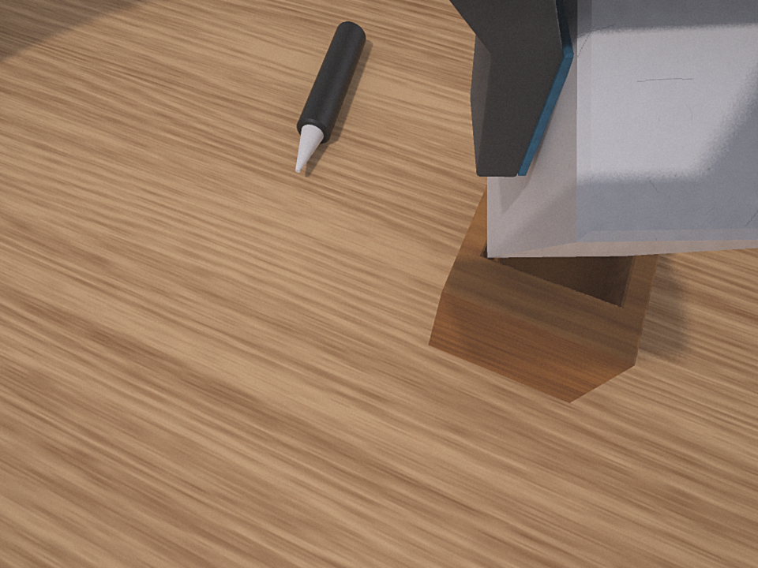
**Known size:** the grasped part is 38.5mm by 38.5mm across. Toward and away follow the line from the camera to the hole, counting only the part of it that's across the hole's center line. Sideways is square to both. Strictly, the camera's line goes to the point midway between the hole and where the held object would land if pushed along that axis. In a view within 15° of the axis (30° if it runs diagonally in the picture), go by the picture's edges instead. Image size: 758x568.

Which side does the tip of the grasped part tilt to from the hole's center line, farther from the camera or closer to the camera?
farther
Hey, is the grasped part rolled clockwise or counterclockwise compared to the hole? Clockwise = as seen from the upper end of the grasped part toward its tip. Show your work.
Across its tip, its midline runs from (553, 252) to (553, 128)
Matched to the hole, that would run from (529, 248) to (578, 132)
So it's rolled about 23° counterclockwise
=> counterclockwise
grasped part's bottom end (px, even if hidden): (553, 191)
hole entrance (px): (568, 224)
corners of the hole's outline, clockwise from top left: (522, 154), (649, 195), (621, 306), (482, 255)
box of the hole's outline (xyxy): [482, 154, 649, 306]
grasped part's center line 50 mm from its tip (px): (622, 148)
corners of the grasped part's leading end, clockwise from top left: (490, 131), (618, 126), (617, 252), (490, 253)
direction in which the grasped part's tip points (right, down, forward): [0.10, -0.04, 0.99]
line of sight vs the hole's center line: 38°
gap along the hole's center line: 10.9 mm
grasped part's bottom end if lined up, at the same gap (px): (581, 204)
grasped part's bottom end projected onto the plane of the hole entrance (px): (542, 212)
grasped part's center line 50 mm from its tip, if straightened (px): (633, 38)
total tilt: 28°
